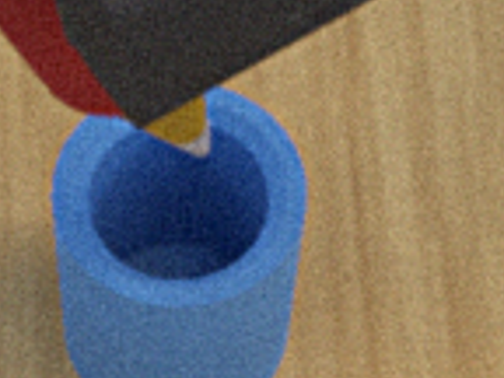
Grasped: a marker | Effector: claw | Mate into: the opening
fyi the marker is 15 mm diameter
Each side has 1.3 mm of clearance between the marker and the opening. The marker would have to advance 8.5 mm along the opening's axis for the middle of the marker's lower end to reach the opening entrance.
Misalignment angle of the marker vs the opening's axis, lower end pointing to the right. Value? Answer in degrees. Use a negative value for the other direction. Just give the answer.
15
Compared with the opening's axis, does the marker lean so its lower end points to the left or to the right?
right
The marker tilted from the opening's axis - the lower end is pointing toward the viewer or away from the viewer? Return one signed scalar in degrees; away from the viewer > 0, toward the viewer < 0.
9
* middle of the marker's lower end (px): (201, 148)
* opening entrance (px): (178, 191)
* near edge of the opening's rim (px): (176, 273)
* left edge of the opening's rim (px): (87, 189)
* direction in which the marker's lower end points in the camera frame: [0.31, 0.24, 0.92]
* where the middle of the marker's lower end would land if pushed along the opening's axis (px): (199, 192)
